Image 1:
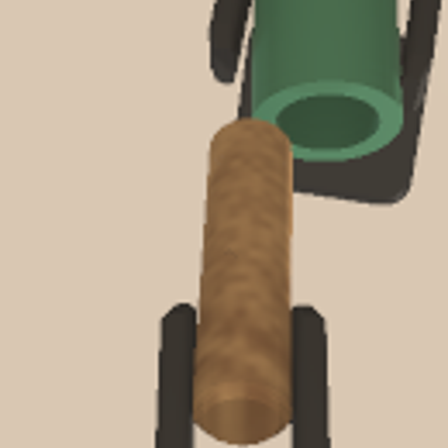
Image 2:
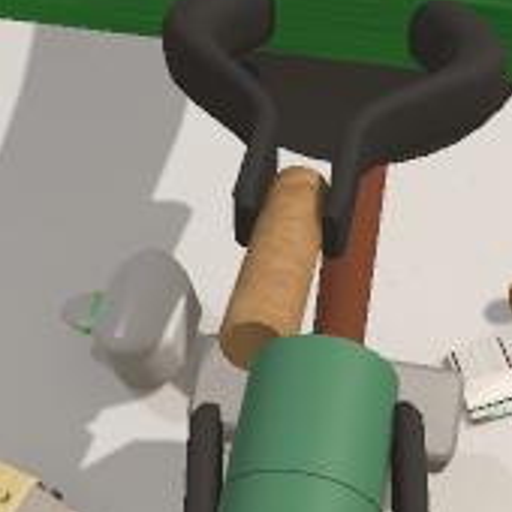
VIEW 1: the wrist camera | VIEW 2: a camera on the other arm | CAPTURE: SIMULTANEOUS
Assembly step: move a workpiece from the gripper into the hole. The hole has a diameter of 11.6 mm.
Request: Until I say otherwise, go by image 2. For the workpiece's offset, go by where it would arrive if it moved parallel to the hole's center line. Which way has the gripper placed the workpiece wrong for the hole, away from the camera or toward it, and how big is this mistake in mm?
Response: Away from the camera, 1.8 mm.
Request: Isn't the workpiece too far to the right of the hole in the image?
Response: No
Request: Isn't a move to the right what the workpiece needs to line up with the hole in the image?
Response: Yes
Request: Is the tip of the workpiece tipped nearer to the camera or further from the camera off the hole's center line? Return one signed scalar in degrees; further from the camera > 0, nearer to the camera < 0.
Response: -20
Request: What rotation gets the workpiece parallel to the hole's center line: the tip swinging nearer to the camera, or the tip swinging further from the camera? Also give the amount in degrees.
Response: 20° further
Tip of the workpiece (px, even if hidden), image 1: (250, 145)
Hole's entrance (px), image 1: (327, 123)
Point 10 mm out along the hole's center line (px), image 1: (328, 205)
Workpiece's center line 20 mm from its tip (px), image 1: (246, 278)
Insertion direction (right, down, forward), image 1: [0.00, -0.95, 0.32]
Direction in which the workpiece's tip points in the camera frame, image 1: [0.01, -0.77, 0.63]
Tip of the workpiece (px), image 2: (255, 347)
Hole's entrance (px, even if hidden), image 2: (324, 378)
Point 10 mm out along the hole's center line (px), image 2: (338, 305)
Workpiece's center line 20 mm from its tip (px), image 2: (281, 256)
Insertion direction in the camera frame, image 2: [-0.15, 0.88, -0.45]
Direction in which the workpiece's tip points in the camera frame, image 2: [-0.11, 0.67, -0.74]
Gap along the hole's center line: 3.3 mm
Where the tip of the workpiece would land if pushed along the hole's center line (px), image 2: (249, 371)
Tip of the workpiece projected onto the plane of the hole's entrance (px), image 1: (251, 119)
